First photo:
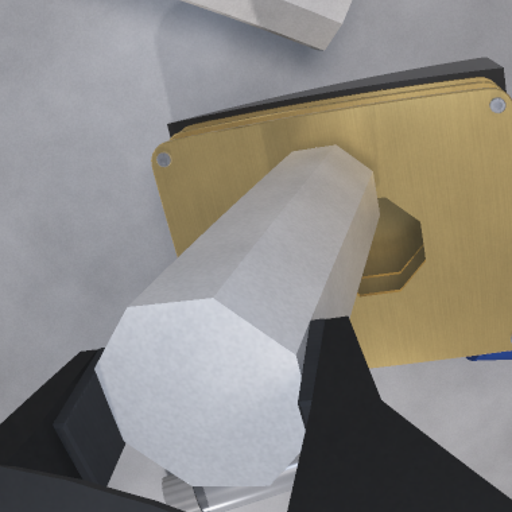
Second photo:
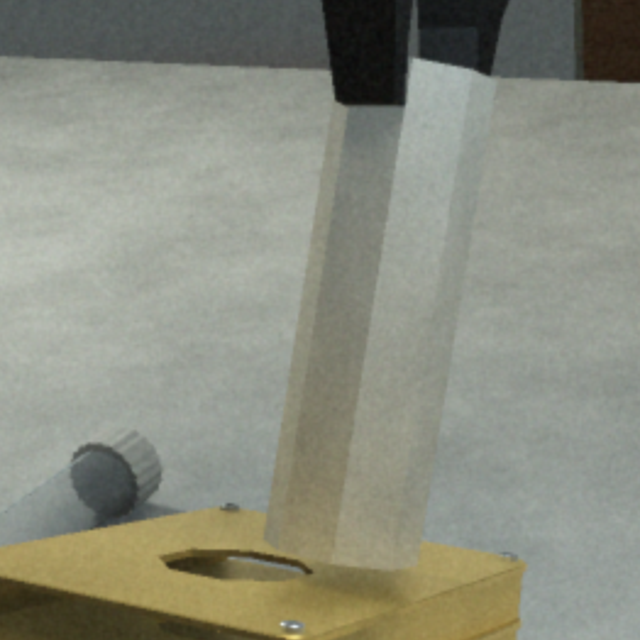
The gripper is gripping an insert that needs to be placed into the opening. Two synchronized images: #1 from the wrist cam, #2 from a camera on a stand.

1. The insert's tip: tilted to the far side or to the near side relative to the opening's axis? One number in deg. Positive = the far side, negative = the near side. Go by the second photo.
-1.1
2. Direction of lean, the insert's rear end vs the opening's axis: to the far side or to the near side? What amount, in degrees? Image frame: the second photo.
far side, 1.1 degrees
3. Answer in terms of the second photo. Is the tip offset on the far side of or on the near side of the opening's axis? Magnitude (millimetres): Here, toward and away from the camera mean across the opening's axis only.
far side, 0.2 mm
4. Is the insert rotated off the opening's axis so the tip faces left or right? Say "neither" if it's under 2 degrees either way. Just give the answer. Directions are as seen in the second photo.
left
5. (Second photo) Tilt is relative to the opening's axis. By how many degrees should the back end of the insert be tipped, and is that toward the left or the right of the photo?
4.3°, toward the left.
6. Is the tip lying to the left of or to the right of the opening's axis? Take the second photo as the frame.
right
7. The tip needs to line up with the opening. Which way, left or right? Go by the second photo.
left
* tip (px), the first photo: (323, 200)
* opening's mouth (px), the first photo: (372, 248)
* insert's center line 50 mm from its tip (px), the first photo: (288, 257)
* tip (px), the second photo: (339, 552)
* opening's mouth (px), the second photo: (236, 564)
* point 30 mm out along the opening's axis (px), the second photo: (246, 435)
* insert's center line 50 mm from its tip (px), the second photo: (374, 337)
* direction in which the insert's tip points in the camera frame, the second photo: [-0.16, 0.99, 0.05]
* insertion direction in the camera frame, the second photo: [-0.08, 0.99, 0.07]
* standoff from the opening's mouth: 4.8 mm
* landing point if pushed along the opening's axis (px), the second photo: (338, 572)
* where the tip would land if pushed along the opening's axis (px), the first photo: (325, 195)
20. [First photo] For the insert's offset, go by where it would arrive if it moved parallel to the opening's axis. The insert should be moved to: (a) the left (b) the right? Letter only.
b
